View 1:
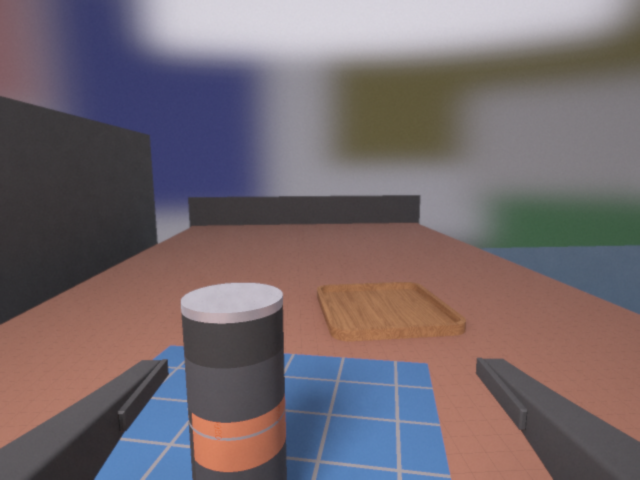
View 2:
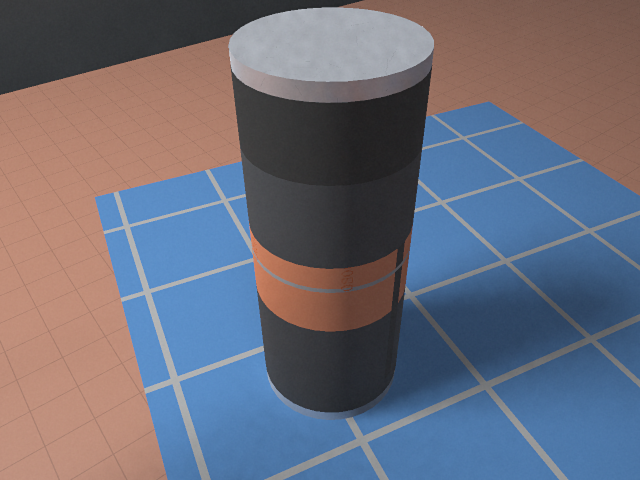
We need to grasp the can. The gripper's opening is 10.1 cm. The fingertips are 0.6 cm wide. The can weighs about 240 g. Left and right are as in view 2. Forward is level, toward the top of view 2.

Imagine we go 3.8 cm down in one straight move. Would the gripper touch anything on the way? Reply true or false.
false
